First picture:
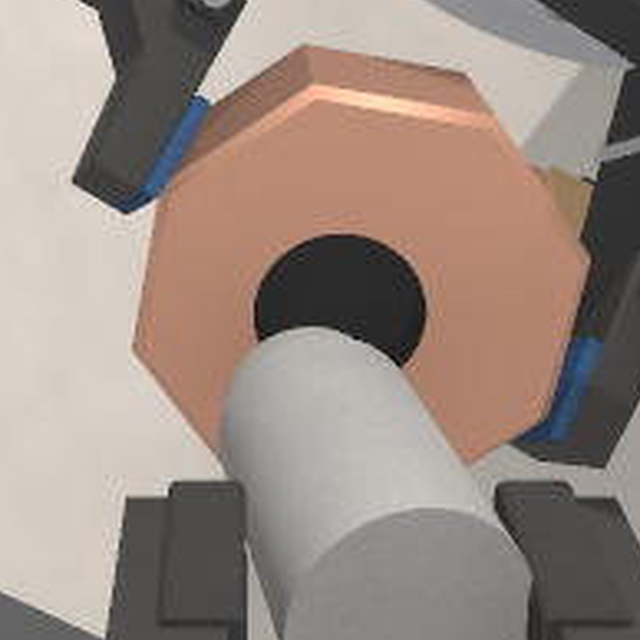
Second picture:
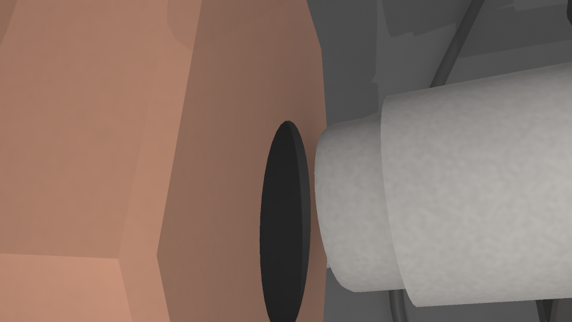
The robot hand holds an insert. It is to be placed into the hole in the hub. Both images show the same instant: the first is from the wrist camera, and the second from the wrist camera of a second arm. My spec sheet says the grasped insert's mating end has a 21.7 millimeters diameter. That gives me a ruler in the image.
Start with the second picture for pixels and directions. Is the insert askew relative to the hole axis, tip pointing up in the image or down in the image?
Down
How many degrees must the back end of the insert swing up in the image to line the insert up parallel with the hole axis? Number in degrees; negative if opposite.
-8
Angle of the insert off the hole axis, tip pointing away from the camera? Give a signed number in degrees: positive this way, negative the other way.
7
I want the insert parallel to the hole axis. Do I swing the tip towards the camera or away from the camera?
Towards
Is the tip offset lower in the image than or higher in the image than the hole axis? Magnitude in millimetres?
2 mm higher
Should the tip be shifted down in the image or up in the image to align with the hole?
Down
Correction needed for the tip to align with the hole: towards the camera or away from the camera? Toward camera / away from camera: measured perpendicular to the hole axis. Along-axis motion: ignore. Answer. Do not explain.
Towards
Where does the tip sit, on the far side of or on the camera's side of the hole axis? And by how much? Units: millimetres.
11 mm to the far side
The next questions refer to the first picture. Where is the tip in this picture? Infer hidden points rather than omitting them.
(302, 397)
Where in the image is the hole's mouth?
(339, 314)
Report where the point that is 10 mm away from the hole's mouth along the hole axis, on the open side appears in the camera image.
(346, 348)
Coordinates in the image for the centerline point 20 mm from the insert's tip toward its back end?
(341, 478)
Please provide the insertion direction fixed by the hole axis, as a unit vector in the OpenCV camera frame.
[0.00, -0.26, 0.97]
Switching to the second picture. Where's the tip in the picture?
(340, 207)
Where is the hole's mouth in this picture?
(289, 226)
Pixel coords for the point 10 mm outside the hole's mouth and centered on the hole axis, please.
(380, 228)
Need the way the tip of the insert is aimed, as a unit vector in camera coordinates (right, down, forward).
[-0.93, 0.15, 0.34]
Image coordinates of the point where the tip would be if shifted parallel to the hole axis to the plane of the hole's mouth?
(310, 206)
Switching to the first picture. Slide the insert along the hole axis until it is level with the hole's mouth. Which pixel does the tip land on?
(301, 383)
